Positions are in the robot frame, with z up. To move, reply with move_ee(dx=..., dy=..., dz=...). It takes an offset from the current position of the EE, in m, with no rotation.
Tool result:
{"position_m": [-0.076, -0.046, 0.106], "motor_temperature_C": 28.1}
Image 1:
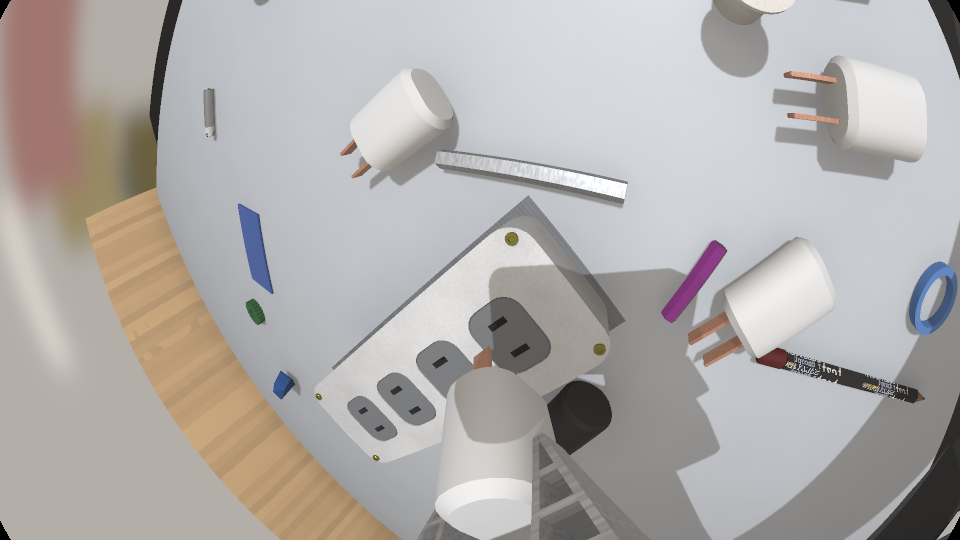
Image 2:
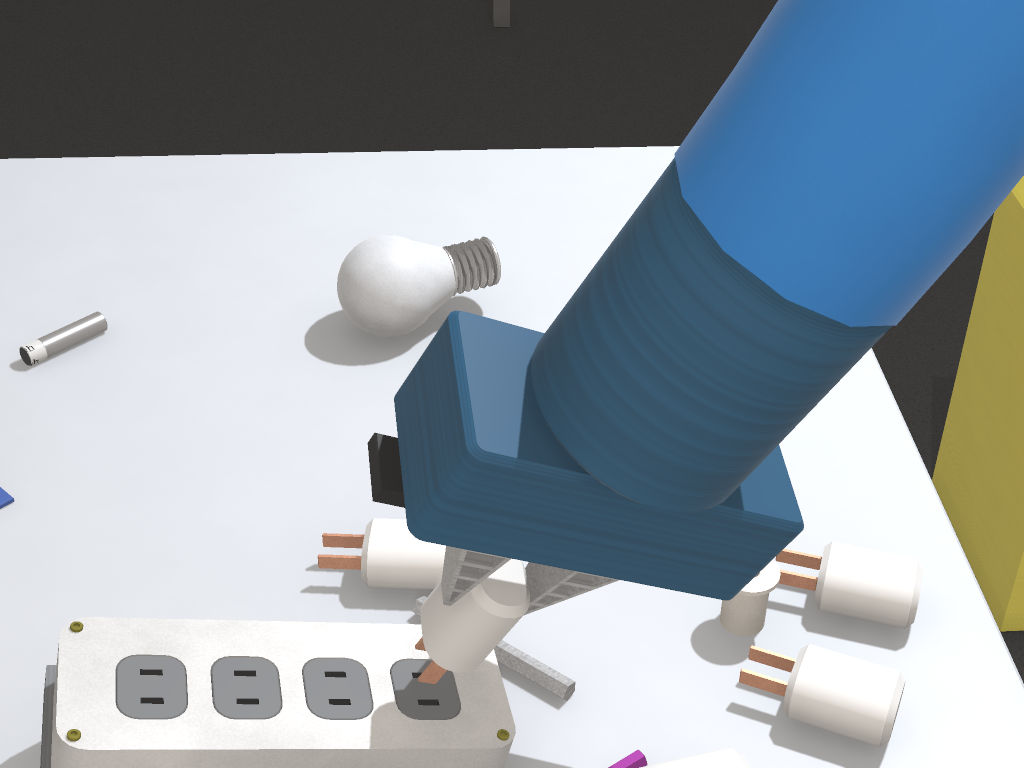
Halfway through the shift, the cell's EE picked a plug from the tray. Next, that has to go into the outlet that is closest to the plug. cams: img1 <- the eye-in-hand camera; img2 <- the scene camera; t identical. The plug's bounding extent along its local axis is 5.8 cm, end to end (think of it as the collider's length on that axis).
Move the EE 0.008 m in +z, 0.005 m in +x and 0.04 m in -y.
move_ee(dx=0.005, dy=-0.040, dz=0.008)
